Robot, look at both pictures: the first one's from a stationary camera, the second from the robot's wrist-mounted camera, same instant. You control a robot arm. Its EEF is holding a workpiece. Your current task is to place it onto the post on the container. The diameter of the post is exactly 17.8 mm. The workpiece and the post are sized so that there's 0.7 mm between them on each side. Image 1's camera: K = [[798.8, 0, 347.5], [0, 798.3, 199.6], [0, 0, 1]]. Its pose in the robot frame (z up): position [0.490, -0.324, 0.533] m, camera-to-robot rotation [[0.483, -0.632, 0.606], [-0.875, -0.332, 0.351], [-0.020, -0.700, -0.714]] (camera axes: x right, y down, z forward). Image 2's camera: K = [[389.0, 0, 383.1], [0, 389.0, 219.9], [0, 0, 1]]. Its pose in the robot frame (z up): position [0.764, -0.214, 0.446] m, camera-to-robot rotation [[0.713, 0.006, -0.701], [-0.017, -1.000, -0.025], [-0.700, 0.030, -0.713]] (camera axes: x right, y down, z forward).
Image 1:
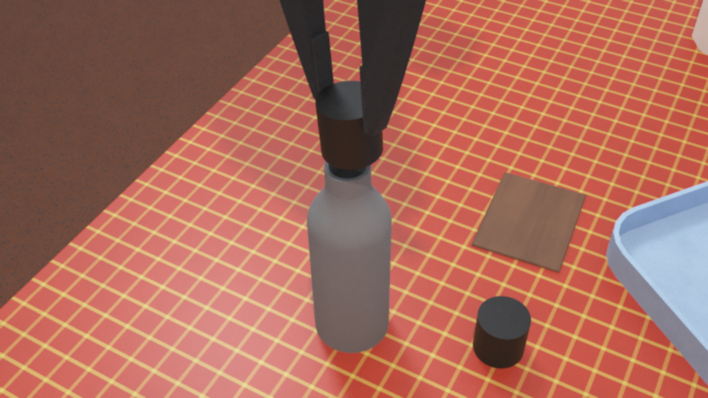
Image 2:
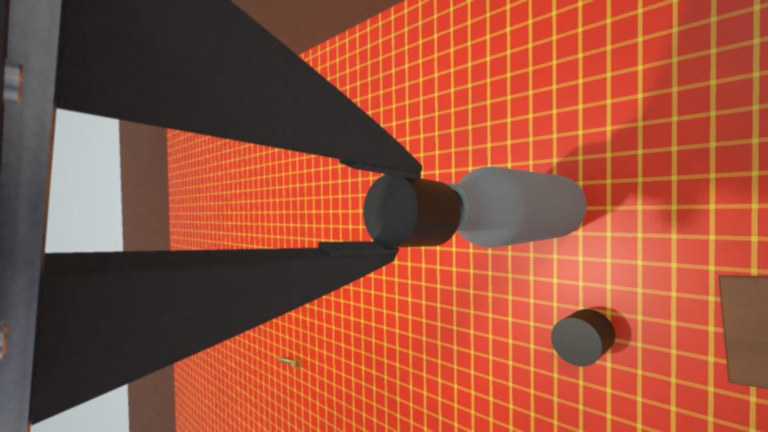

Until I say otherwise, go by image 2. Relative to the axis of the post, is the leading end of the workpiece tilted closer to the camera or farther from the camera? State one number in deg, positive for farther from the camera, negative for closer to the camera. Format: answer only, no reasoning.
0

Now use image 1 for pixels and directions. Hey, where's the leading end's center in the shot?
(352, 149)

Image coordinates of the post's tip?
(347, 165)

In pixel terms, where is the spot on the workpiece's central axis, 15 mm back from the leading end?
(349, 117)

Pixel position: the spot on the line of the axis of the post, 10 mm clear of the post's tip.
(347, 145)

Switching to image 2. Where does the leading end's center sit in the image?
(433, 213)

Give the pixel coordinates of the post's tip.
(446, 207)

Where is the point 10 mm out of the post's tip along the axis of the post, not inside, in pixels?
(429, 208)

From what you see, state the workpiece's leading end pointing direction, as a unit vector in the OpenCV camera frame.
[0.70, 0.03, 0.72]

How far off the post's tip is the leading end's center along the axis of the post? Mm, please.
8.5 mm

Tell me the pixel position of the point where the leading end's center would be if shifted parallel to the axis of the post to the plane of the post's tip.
(447, 213)

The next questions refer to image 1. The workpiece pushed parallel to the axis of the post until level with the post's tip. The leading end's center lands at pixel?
(352, 166)

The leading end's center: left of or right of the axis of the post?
Right

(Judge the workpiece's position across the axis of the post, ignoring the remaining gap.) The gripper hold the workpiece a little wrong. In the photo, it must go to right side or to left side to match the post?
Left side
